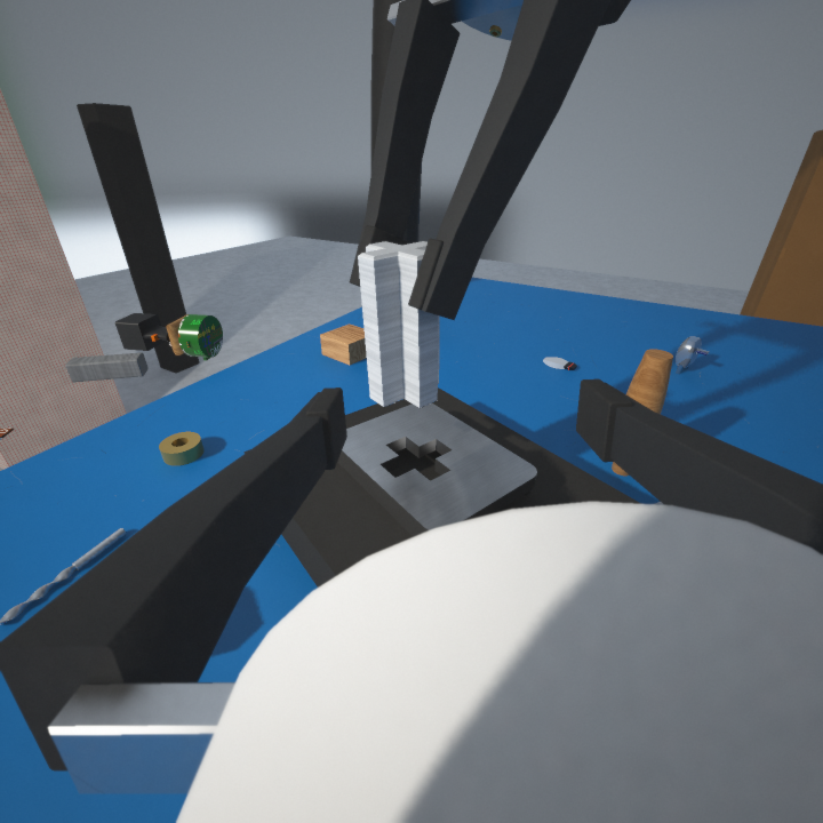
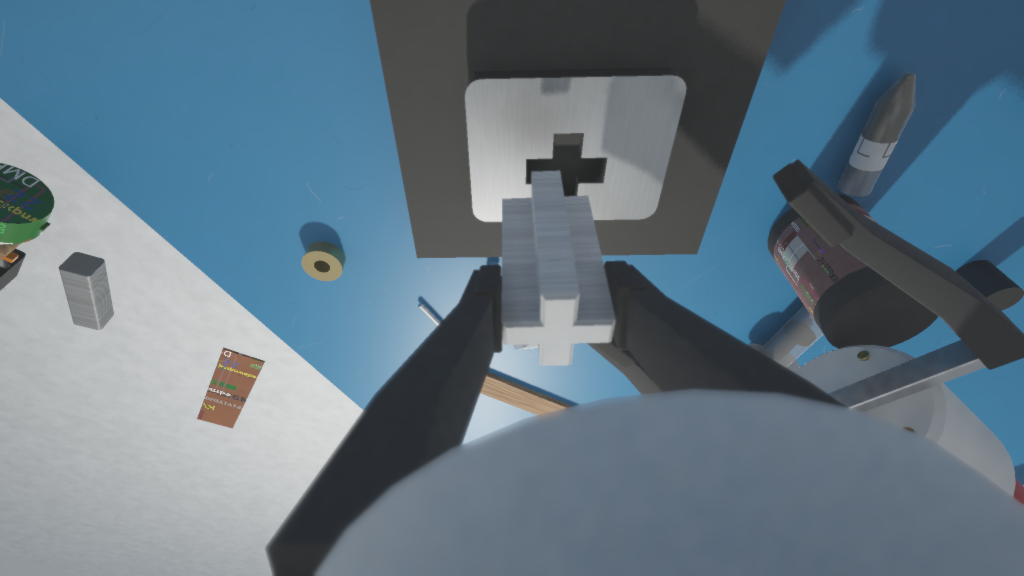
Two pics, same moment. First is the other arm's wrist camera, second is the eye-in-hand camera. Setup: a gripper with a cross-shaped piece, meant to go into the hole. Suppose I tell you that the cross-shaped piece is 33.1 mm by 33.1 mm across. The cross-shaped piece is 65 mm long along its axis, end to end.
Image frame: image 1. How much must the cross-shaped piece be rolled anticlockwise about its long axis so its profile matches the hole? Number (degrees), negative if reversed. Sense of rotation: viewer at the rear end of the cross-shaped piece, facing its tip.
-1.5
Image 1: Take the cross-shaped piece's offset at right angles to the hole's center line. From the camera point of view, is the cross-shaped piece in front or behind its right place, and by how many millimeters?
Behind, 10 mm
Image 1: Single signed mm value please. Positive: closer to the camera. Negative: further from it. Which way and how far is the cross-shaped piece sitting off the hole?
-10
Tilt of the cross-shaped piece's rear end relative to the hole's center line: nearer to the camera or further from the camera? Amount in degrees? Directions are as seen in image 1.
1.0° nearer
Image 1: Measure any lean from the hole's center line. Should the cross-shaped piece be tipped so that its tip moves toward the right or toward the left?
Its tip should move toward the left.
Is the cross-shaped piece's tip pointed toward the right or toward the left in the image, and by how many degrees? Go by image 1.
Toward the right, 1.8°
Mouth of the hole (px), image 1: (417, 457)
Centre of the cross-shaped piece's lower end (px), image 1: (405, 392)
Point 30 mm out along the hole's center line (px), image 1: (417, 403)
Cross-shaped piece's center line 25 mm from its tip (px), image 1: (403, 343)
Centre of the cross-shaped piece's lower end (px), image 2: (544, 206)
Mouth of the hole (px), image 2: (565, 171)
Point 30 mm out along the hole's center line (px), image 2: (573, 209)
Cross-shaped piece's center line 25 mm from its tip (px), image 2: (548, 247)
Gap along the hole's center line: 30 mm
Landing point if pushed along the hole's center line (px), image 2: (539, 168)
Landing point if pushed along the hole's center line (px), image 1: (405, 444)
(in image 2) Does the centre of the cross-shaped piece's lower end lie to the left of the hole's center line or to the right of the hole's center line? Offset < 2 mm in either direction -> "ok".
Left
